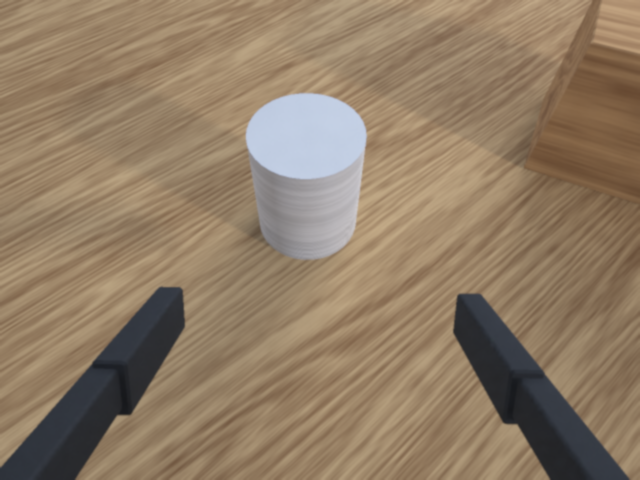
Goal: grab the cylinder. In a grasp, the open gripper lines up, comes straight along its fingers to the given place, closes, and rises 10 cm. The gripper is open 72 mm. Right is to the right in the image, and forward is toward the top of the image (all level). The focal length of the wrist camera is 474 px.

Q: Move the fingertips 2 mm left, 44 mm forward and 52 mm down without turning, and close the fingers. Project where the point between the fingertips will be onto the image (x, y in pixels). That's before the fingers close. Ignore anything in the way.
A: (312, 267)

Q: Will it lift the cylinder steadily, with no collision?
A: No.
